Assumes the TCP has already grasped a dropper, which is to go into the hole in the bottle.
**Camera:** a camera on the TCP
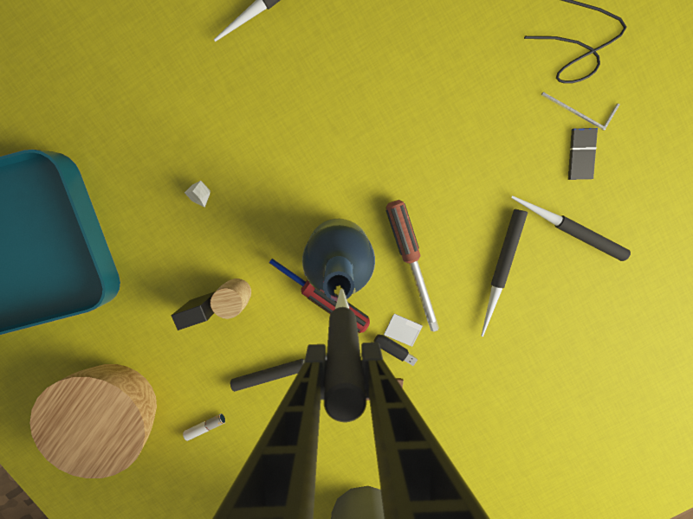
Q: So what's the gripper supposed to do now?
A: It's lined up and straight, so guide it straight in.
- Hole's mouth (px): (338, 286)
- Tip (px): (341, 290)
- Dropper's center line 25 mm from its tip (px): (342, 302)
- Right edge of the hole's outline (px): (350, 286)
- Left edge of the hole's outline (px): (326, 286)
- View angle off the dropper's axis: 15°

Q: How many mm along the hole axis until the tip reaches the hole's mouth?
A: Hard to tell when looking along the axis: probably 0 to 23 mm. A look from the side would help.
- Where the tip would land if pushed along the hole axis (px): (341, 286)
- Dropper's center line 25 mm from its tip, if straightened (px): (342, 302)
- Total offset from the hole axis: 1.8 mm
